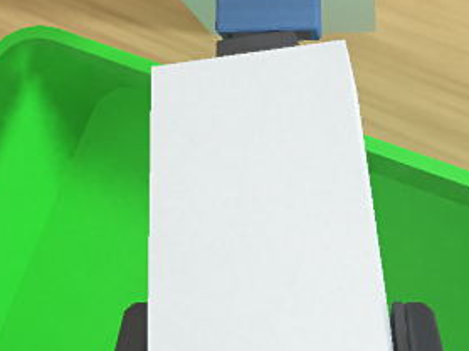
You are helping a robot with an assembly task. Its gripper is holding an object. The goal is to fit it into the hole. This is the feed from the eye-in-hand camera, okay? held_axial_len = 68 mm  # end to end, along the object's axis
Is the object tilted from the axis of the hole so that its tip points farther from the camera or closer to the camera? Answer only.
Farther
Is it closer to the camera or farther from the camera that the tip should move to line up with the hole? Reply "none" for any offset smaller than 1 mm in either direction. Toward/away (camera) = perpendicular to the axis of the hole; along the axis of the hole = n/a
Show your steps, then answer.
Tip at (257, 40), hole at (269, 36)
Gap along the axis ≈ 1.2 mm
Pushed straight in, it lands at (257, 33)
Its miss has a component of 3.0 px closer to the camera
Scale that way ≈ 1.4 px/mm
Offset = 3.0 / 1.4 = 2.1 mm
Answer: Farther
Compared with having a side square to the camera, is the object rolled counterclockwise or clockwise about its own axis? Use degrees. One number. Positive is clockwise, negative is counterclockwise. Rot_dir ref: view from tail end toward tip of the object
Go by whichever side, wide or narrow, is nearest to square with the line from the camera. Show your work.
Across its tip, its midline runs from (221, 45) to (294, 35)
Square to the camera, that would run from (220, 43) to (295, 37)
So it's rolled about 9° counterclockwise
Answer: -9
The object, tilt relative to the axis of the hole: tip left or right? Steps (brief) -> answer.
Tip at (257, 40)
30 mm back along its center line: (271, 241)
If it were straight, that would be at (255, 245)
The difference has a component of 16.2 px right
At about 7.04 px/mm, that's 16.2 / 7.04 = 2.3 mm
Its tail end leans asin(2.3 / 30) = 4° that way, so its tip points left
Answer: Left
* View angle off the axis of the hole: 77°
